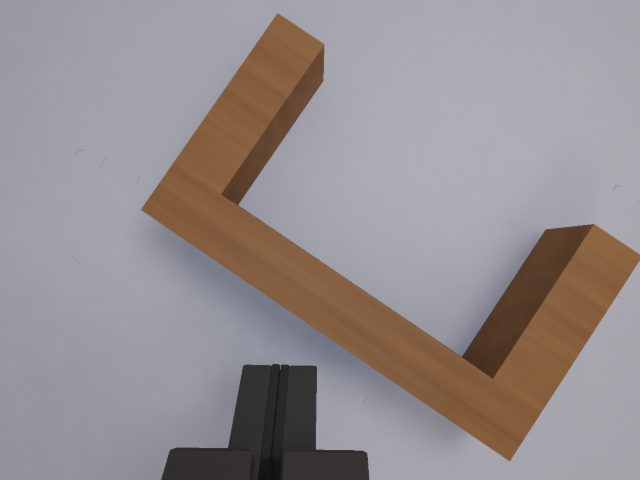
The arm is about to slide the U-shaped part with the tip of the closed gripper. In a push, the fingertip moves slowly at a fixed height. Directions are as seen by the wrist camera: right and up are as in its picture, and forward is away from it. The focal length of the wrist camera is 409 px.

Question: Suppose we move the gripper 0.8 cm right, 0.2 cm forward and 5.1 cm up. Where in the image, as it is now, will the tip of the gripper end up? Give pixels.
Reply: [310, 207]

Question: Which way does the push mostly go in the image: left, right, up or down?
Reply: up

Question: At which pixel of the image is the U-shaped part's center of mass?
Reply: [365, 262]

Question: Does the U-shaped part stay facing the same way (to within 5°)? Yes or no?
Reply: No
